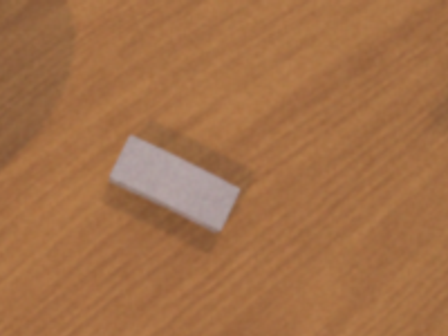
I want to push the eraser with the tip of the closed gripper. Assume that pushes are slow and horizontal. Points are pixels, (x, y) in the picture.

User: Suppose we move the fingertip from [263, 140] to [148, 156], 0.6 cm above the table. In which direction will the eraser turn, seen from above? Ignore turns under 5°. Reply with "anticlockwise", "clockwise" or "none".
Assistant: anticlockwise
